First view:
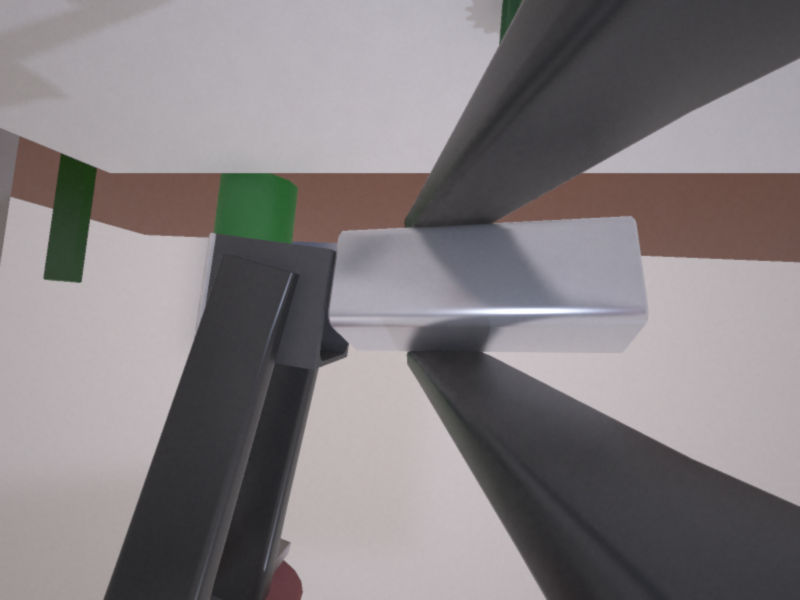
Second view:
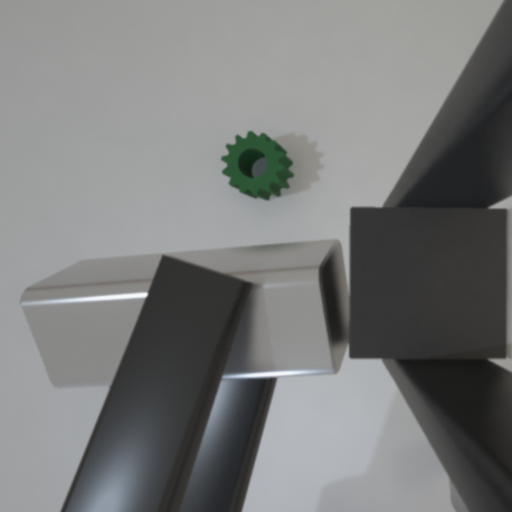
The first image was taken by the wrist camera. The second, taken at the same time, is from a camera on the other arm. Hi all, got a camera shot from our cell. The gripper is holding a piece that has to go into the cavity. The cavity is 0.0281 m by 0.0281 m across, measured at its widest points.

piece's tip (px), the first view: x=349, y=293
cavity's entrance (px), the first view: x=341, y=309
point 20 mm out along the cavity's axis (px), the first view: x=408, y=320
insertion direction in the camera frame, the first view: [-0.98, -0.15, 0.15]
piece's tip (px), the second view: x=339, y=303
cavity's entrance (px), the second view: x=351, y=282
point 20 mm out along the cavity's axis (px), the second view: x=266, y=282
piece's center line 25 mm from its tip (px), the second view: x=242, y=309
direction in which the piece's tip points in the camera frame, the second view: [0.99, -0.07, -0.11]
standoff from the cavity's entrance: 3.1 mm
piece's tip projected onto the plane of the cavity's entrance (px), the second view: x=351, y=303
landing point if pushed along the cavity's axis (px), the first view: x=338, y=291
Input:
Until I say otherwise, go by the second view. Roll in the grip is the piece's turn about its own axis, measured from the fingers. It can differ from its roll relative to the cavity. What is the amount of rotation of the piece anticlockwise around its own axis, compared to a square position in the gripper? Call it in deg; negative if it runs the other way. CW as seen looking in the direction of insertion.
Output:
-24
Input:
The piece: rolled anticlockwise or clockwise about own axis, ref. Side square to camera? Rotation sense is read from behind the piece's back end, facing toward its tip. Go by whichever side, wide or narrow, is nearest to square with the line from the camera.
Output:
clockwise
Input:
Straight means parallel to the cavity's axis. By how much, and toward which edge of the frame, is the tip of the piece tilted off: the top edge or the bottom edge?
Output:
4° toward the top edge
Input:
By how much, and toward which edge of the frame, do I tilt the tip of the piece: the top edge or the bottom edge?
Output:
4° toward the bottom edge
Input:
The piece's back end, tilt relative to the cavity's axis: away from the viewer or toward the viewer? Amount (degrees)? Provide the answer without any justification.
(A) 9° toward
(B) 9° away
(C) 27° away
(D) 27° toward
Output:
B
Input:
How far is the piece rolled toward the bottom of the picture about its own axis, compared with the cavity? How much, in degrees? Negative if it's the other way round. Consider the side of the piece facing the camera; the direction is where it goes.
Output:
21
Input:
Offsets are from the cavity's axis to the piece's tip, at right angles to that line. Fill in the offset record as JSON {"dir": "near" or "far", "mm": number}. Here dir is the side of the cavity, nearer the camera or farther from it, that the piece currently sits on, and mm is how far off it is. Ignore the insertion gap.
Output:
{"dir": "far", "mm": 5.2}
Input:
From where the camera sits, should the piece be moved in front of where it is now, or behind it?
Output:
in front
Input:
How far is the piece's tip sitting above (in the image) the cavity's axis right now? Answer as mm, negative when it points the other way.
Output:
-4.9
